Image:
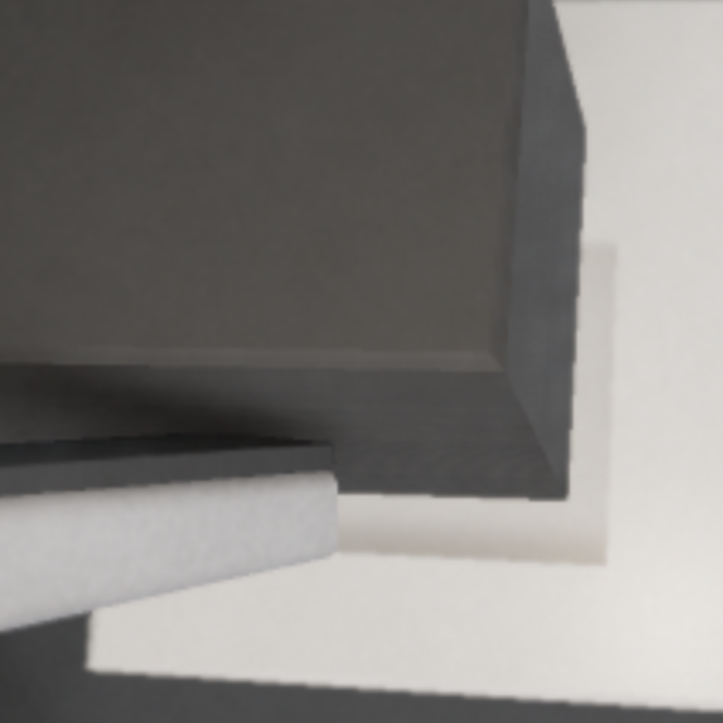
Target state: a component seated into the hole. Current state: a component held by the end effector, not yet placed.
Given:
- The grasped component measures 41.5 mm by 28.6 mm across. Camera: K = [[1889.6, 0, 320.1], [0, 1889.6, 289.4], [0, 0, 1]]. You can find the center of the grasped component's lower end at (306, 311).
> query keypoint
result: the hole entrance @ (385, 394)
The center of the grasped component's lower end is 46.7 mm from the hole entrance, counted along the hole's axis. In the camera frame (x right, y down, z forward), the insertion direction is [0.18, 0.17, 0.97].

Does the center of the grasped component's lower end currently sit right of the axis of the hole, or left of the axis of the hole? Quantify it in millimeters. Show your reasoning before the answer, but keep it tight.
Leading end at (306, 311), hole at (385, 394)
Gap along the axis ≈ 46.7 mm
Pushed straight in, it lands at (395, 385)
Its miss has a component of 10.1 px right
Scale that way ≈ 9.89 px/mm
Offset = 10.1 / 9.89 = 1.0 mm
Answer: Right, 1.0 mm
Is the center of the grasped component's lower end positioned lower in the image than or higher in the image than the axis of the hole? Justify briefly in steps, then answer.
Leading end at (306, 311), hole at (385, 394)
Gap along the axis ≈ 46.7 mm
Pushed straight in, it lands at (395, 385)
Its miss has a component of 7.8 px up in the image
Scale that way ≈ 9.94 px/mm
Offset = 7.8 / 9.94 = 0.8 mm
Answer: Higher
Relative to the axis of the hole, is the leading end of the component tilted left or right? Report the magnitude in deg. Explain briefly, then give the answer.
Leading end at (306, 311)
30 mm back along its center line: (187, 148)
If it were straight, that would be at (211, 232)
The difference has a component of 27.2 px left
At about 15.88 px/mm, that's 27.2 / 15.88 = 1.7 mm
Its back end leans asin(1.7 / 30) = 3° that way, so its leading end points right
Answer: Right, 3°
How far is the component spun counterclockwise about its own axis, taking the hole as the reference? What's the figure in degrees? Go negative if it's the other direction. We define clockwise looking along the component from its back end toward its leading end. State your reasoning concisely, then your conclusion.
Across its leading end, its midline runs from (62, 309) to (567, 314)
Matched to the hole, that would run from (62, 309) to (567, 314)
So it's rolled about 0°
Answer: 0
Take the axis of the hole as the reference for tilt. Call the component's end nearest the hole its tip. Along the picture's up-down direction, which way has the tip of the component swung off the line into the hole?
Downward
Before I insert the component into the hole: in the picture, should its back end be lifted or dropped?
Dropped
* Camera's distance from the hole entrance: 18.9 cm
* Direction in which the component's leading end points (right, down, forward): [0.24, 0.35, 0.91]
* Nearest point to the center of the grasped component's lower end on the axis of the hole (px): (293, 322)
